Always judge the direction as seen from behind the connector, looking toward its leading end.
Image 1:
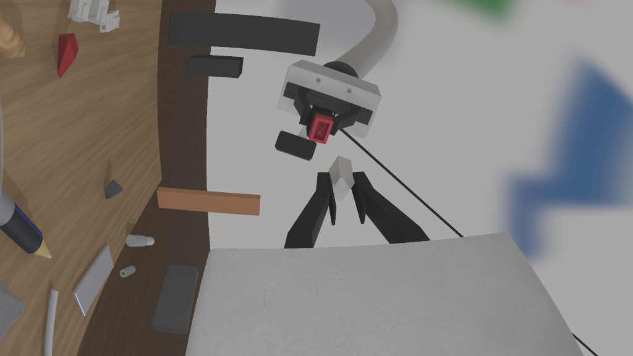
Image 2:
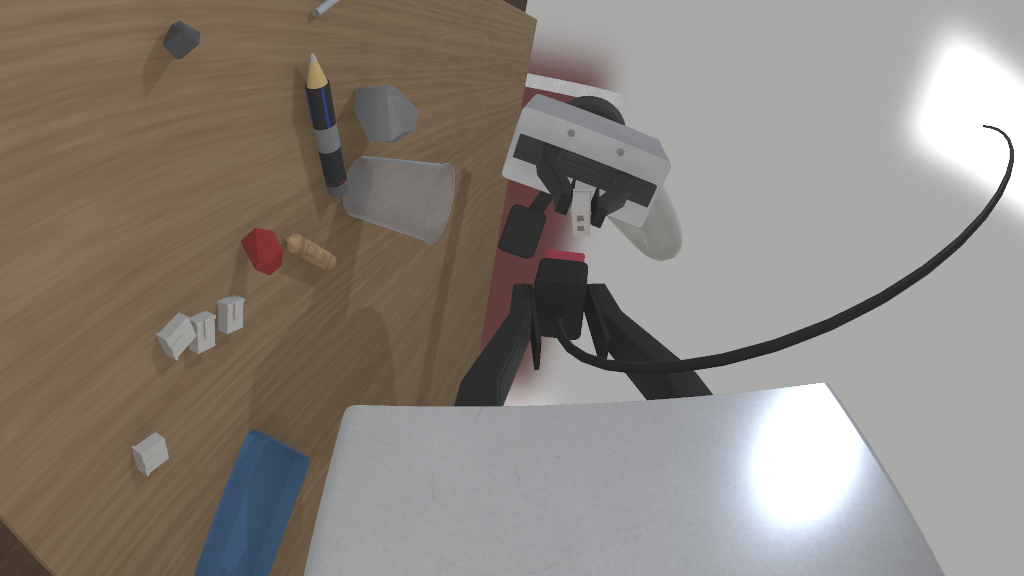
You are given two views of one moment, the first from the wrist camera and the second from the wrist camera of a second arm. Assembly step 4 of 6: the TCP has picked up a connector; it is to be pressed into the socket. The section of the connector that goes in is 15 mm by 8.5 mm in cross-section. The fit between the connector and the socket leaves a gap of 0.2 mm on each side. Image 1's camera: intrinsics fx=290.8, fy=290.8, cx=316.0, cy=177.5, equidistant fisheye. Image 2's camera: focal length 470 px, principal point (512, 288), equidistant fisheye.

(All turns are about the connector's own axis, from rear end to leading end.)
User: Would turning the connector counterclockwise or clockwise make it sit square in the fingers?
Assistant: counterclockwise

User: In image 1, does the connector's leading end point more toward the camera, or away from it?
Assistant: away
